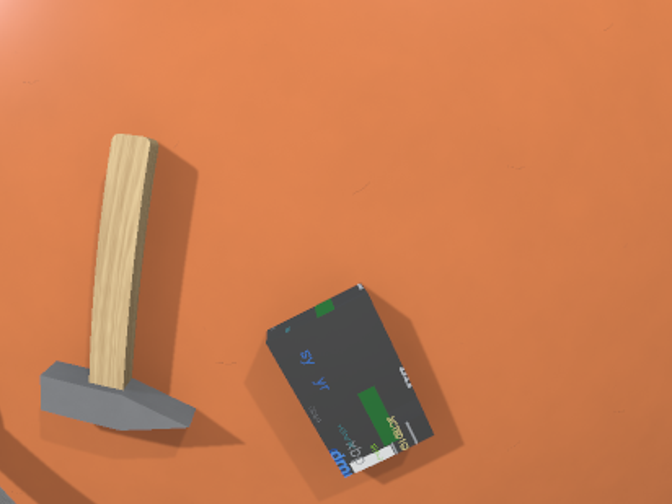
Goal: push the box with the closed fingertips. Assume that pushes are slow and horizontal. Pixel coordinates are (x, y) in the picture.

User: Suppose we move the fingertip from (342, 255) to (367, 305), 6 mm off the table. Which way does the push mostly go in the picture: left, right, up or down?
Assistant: down

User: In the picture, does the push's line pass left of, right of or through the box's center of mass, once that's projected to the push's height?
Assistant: Right of it

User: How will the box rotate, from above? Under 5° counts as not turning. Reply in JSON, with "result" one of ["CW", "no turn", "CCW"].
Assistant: {"result": "CW"}
